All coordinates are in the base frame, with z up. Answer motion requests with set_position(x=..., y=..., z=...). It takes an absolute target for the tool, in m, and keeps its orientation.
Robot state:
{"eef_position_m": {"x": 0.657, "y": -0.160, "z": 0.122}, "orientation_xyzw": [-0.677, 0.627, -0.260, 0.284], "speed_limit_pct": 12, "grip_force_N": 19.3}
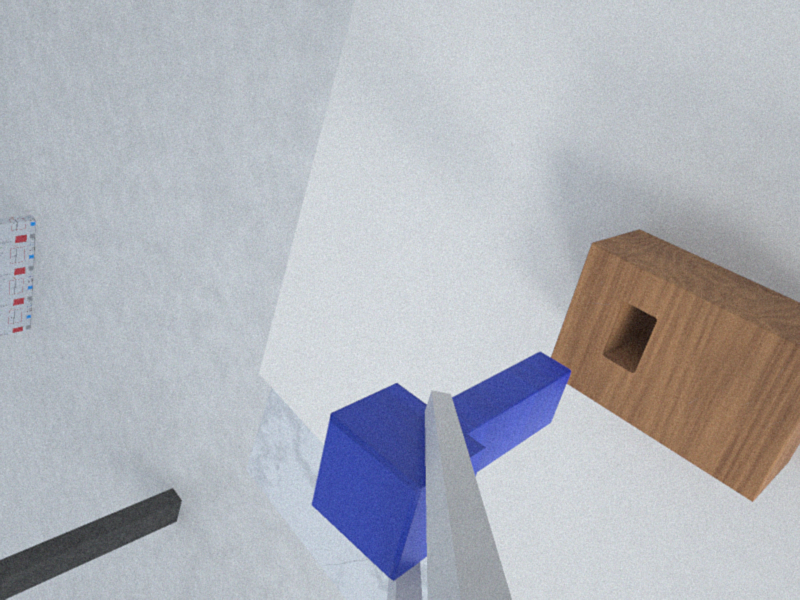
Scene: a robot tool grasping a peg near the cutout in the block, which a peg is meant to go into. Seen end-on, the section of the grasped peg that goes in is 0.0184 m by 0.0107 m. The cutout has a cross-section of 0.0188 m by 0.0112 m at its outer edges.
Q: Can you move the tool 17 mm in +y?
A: set_position(x=0.657, y=-0.143, z=0.122)
